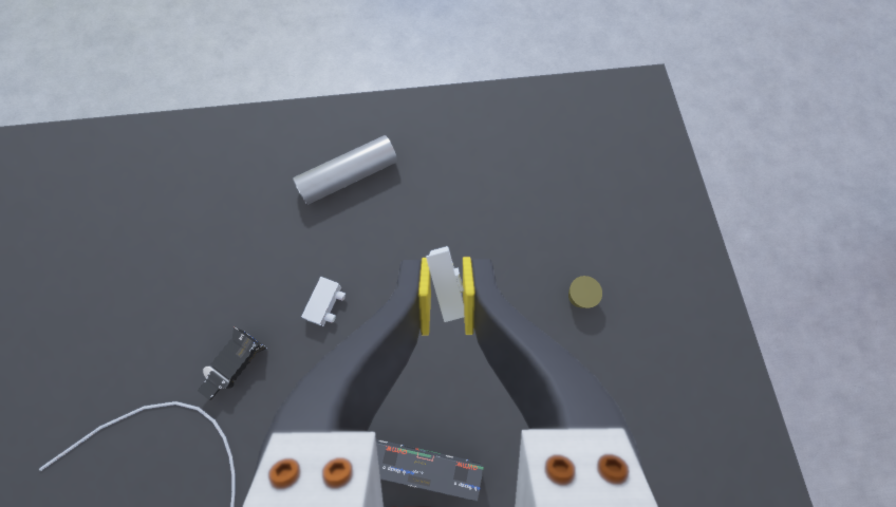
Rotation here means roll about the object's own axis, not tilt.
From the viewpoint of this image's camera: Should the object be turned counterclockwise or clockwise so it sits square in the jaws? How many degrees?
Clockwise, 14.7°

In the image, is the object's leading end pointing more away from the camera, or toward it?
Away

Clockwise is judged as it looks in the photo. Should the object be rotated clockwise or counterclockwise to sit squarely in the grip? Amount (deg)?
Clockwise, 14.7°
